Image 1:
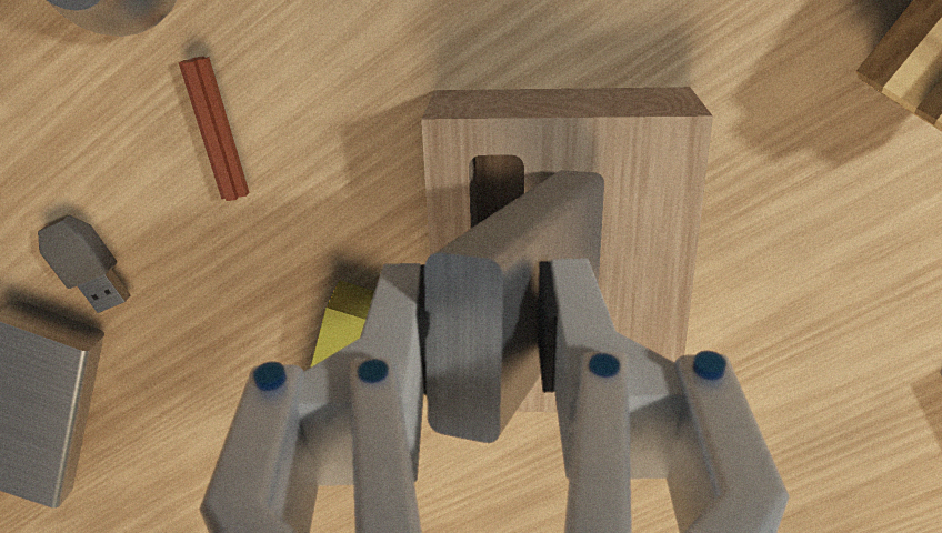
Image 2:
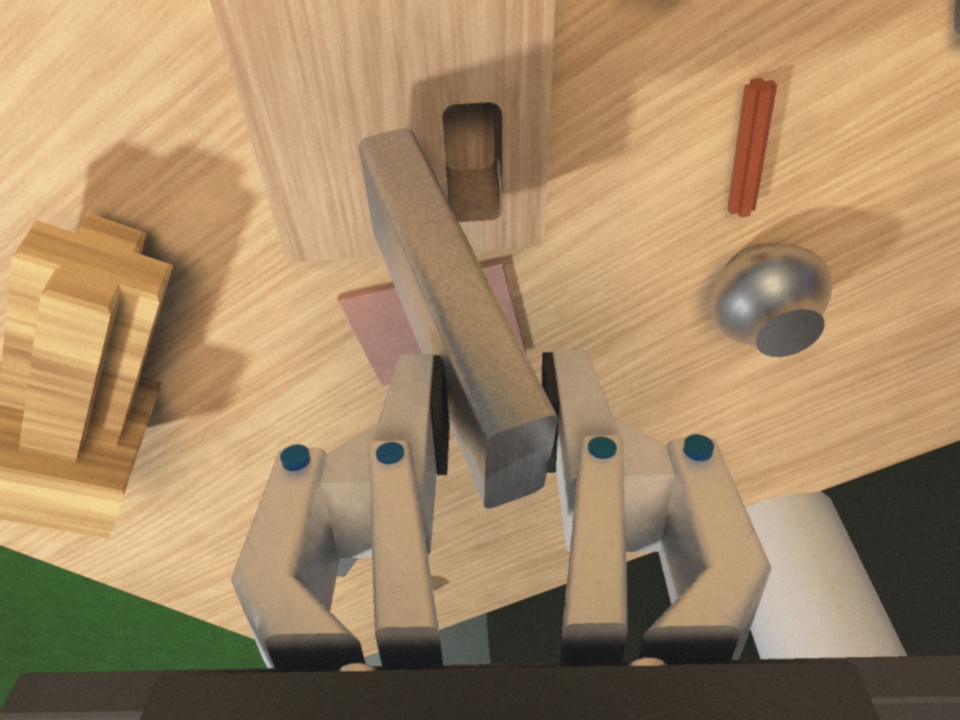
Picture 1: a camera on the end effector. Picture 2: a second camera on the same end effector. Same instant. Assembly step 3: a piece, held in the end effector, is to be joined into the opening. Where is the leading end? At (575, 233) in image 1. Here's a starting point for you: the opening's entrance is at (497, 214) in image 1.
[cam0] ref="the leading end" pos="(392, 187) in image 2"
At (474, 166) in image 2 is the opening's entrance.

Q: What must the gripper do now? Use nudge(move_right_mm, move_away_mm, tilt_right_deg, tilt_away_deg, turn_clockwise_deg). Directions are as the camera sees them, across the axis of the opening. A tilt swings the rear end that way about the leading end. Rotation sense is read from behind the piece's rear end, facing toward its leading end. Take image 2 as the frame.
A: nudge(20.7, 0.4, -17, -10, 0)
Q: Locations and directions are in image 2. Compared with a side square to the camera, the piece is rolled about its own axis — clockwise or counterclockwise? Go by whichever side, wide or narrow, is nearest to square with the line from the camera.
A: Clockwise
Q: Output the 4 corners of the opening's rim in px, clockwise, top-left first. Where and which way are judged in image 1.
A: (468, 155), (524, 154), (524, 270), (472, 270)
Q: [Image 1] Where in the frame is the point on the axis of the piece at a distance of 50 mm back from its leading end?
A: (518, 293)
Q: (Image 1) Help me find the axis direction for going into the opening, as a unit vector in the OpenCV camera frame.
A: [0.07, -0.46, 0.89]
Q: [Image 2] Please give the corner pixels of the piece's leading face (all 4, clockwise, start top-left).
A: (357, 138), (413, 125), (422, 228), (374, 240)
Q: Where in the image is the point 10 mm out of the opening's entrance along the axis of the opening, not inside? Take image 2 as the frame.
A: (476, 187)
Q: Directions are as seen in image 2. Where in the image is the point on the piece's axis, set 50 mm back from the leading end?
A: (462, 342)
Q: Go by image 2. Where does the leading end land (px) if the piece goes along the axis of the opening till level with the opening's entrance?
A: (393, 167)
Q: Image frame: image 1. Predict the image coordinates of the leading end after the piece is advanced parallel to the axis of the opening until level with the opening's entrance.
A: (573, 219)
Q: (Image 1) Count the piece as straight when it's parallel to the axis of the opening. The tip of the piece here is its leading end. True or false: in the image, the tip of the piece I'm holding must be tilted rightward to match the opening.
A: False
